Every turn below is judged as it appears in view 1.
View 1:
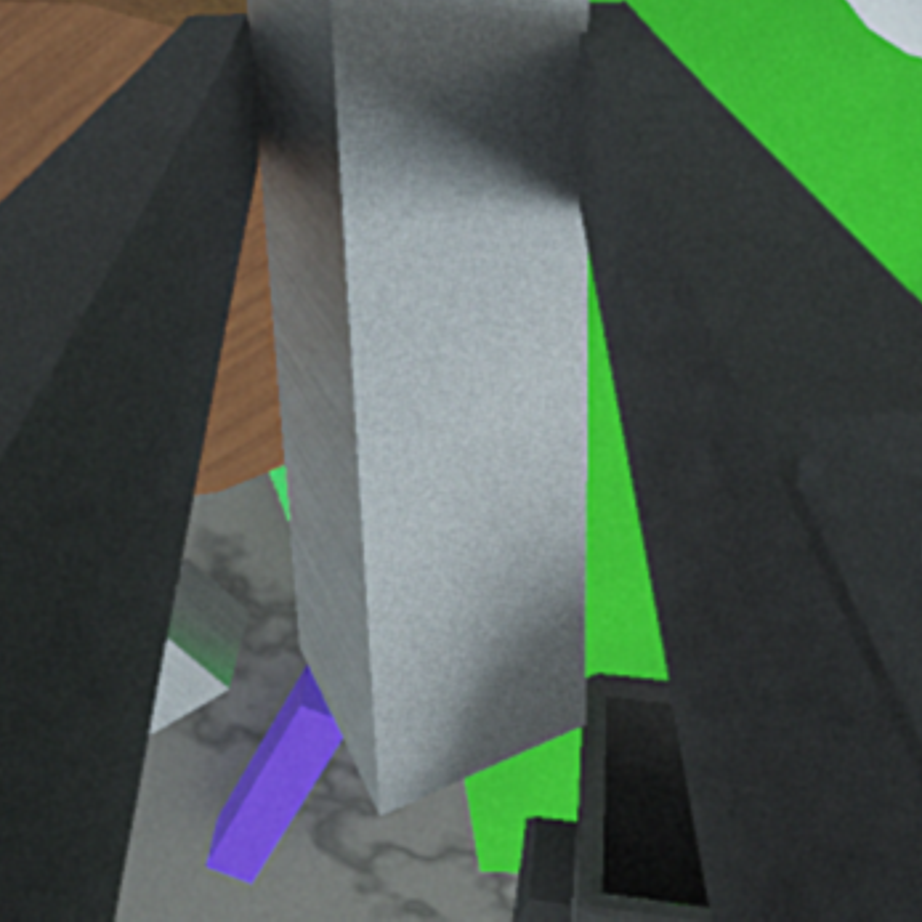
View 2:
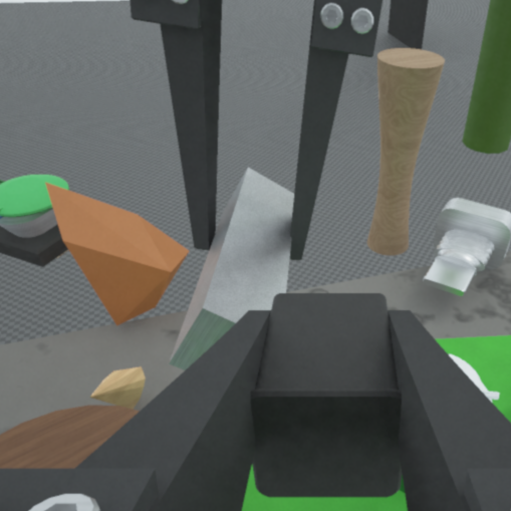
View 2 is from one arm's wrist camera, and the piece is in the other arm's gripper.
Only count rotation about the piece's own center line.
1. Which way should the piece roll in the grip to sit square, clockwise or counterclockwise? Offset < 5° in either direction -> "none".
Clockwise
